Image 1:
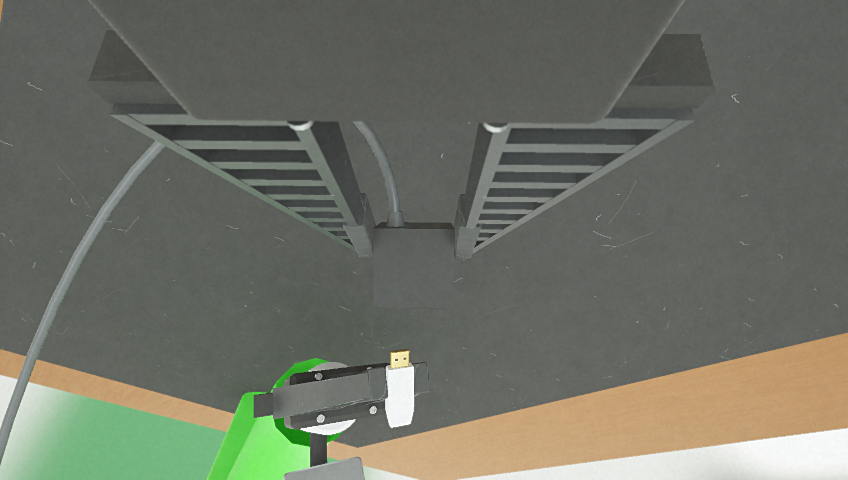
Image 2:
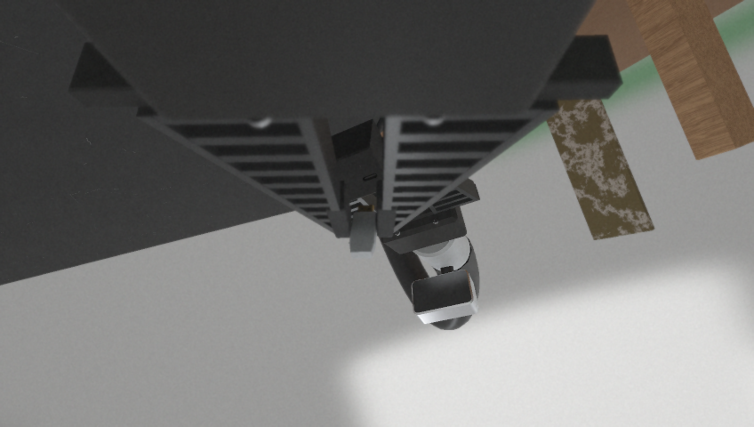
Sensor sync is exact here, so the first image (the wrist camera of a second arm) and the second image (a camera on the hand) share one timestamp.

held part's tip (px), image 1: (399,350)
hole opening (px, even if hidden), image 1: (395,301)
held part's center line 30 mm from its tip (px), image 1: (399,416)
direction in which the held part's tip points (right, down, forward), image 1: [0.01, -0.99, -0.12]
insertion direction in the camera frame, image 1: [0.01, -0.99, -0.13]
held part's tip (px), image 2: (366,206)
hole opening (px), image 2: (370,177)
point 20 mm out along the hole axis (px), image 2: (367,199)
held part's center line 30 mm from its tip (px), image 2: (362,249)
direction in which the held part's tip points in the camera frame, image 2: [0.04, -0.66, 0.75]
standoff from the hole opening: 21 mm
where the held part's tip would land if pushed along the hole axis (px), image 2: (368,182)
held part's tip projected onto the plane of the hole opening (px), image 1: (400,303)

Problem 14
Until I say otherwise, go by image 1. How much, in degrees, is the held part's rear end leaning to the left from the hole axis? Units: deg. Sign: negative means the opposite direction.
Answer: 0

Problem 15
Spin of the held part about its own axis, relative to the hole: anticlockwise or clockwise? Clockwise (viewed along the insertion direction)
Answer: clockwise

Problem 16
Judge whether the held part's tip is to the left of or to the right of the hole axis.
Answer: right

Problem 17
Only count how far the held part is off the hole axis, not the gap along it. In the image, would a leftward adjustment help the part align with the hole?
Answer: Yes

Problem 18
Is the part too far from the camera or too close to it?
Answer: Too close to the camera, by 3 mm.

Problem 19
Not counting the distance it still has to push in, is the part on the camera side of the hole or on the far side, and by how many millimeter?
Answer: On the camera side, 3 mm.
